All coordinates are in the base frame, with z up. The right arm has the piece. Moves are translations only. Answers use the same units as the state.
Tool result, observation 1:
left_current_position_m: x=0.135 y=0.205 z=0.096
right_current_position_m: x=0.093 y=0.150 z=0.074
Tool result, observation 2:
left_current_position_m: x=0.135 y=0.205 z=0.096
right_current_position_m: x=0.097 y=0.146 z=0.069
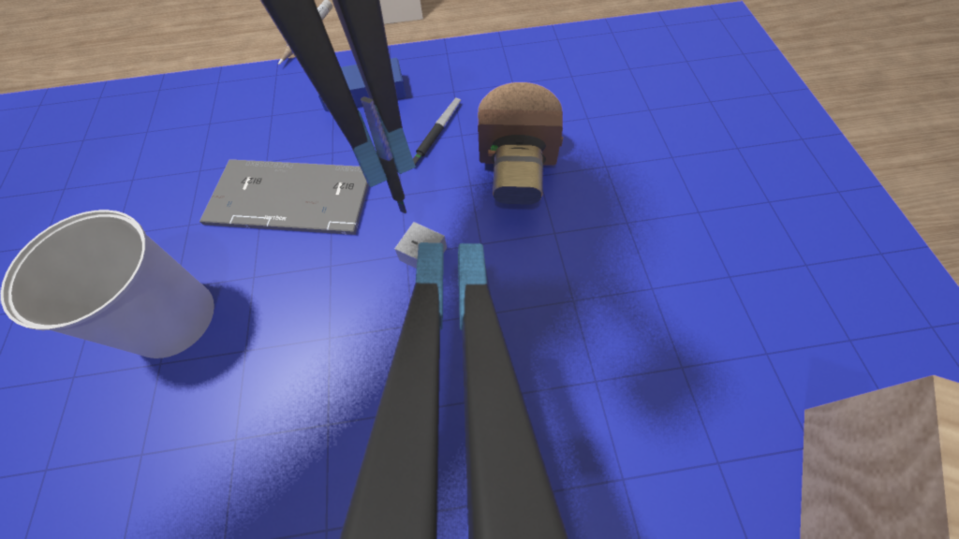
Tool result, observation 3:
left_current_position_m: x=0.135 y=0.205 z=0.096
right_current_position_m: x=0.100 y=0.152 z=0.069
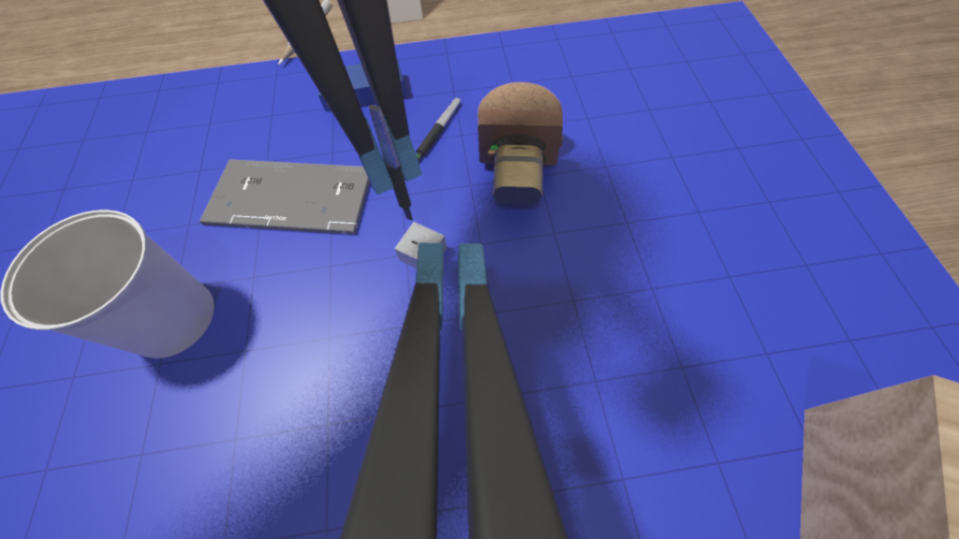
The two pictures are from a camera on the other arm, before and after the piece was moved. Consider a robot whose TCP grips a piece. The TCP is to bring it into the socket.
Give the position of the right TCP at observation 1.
x=0.093 y=0.150 z=0.074
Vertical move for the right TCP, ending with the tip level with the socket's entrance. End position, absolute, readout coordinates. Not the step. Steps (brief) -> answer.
Now at x=0.100 y=0.152 z=0.069
Move by x=0.000 y=0.000 z=-0.025
x: 0.100 + 0.000 = 0.100
y: 0.152 + 0.000 = 0.152
z: 0.069 - 0.025 = 0.044
Answer: x=0.100 y=0.152 z=0.044
